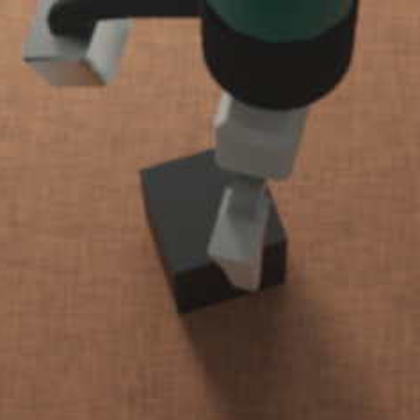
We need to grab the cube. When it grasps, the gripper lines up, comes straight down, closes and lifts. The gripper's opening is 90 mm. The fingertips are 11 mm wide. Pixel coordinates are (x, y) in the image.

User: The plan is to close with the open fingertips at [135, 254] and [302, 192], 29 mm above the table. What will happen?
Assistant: It's held firmly, and lifts cleanly.
